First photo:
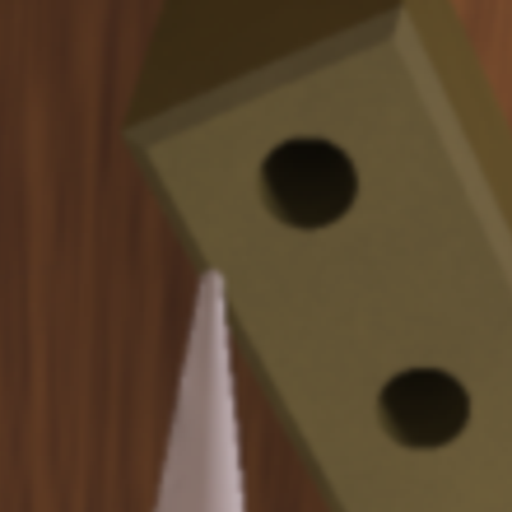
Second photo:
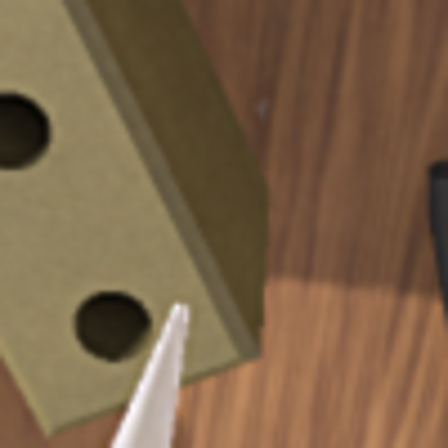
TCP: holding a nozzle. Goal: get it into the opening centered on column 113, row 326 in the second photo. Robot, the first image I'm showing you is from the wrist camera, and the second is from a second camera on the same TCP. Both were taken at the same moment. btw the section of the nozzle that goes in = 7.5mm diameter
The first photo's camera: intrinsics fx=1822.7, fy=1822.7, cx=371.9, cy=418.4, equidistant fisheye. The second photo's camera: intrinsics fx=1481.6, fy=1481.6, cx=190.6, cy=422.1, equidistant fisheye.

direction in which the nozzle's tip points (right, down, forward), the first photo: [-0.06, -0.49, 0.87]
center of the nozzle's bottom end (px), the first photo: (211, 278)
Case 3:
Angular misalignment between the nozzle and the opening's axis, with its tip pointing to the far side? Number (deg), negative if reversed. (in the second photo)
-1
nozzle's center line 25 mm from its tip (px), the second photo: (147, 430)
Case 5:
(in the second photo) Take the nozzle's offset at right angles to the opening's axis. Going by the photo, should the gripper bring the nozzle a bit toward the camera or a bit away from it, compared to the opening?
A bit away from the camera, 7.2 mm.
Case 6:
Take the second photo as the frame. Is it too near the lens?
Yes
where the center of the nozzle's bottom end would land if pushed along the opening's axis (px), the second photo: (186, 281)
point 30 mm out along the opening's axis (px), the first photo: (298, 341)
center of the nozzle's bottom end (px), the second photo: (181, 310)
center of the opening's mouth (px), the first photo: (307, 183)
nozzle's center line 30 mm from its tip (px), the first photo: (202, 460)
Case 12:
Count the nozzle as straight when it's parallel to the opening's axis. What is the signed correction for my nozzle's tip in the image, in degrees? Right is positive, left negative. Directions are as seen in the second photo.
-3°
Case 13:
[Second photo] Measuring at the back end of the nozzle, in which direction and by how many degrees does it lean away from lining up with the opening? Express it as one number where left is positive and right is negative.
+3°
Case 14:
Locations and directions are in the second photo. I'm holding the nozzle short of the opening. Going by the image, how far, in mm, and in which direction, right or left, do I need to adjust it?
6.7 mm, left
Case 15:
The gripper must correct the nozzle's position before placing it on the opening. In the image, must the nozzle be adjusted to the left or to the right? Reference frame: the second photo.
To the left
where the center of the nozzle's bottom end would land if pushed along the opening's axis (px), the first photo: (216, 243)
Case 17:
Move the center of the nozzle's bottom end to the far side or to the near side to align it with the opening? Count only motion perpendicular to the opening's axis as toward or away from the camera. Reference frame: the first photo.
near side
